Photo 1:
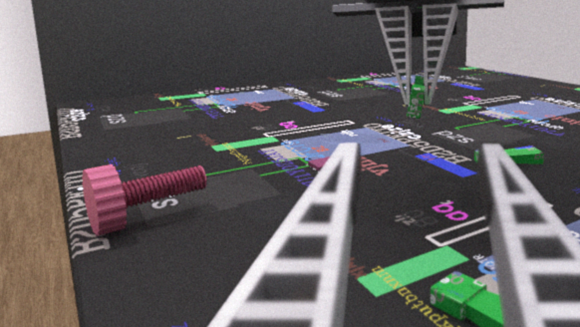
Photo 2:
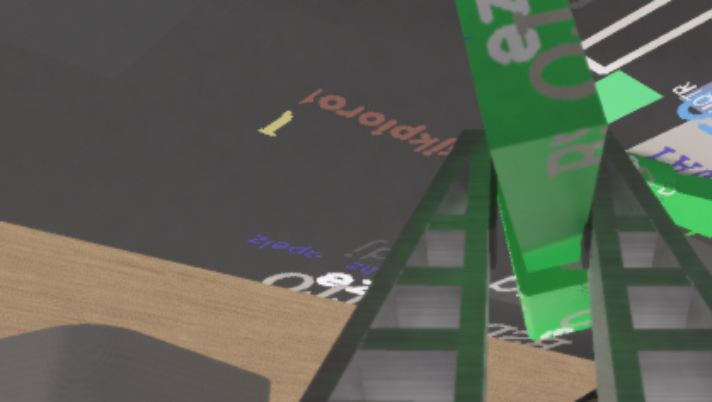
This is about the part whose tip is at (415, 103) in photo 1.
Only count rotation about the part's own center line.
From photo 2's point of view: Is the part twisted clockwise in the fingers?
no

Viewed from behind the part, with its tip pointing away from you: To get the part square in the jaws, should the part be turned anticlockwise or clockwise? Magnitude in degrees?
12 deg clockwise

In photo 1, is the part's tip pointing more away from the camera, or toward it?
toward
